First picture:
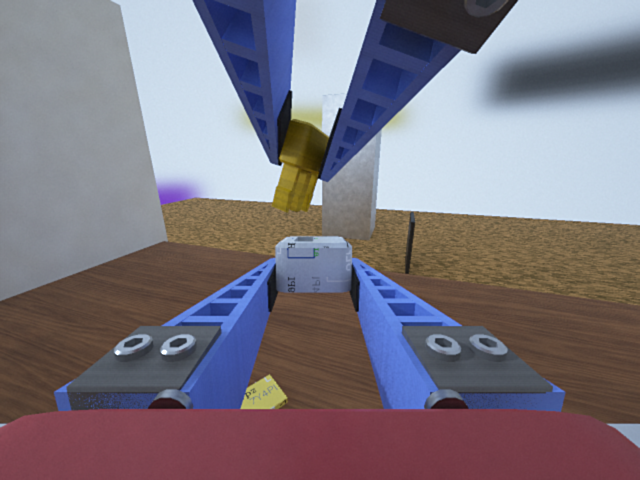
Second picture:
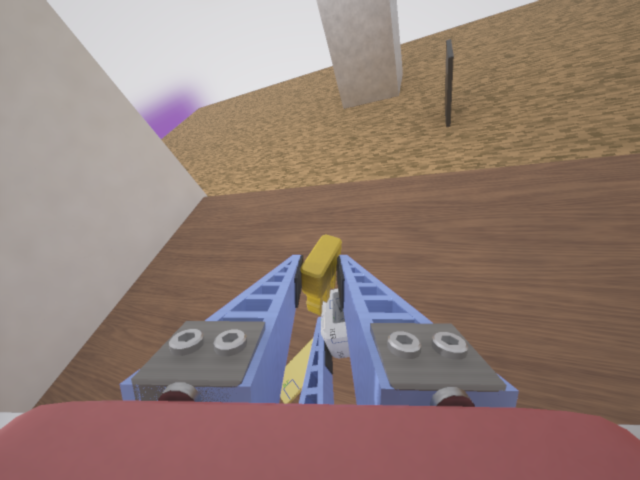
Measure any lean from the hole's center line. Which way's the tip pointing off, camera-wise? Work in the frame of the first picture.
Away from the camera.
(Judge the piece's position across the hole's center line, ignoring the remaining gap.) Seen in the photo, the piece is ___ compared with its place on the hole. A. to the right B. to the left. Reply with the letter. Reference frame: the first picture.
B
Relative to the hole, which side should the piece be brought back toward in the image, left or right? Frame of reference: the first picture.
Right
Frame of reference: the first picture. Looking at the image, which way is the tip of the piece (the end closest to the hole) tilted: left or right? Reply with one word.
left
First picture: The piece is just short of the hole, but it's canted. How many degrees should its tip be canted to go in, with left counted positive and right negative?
-17°
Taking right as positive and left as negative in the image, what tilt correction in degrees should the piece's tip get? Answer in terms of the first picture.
17°
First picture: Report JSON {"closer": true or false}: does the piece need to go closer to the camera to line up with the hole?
{"closer": false}
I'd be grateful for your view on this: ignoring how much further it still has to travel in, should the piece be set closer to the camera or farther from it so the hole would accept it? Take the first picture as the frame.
farther
